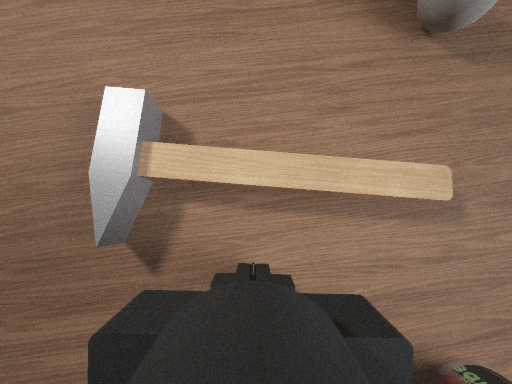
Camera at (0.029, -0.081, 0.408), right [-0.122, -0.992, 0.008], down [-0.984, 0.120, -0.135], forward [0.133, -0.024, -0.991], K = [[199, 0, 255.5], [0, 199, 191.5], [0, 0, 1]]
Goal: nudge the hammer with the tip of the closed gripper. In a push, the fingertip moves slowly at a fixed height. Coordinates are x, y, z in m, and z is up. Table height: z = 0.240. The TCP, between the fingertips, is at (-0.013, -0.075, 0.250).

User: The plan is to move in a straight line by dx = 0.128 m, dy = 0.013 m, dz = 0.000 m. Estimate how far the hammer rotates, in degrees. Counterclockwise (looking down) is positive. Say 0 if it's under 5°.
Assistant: 45

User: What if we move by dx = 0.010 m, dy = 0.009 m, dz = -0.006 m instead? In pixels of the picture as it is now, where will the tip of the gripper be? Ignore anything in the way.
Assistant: (240, 262)

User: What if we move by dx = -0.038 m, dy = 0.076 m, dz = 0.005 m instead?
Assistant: (152, 347)

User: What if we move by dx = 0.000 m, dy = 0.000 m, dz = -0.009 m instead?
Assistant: (253, 271)

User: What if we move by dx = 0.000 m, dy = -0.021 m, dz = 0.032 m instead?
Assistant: (287, 285)

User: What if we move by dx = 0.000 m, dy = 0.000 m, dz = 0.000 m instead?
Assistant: (253, 275)
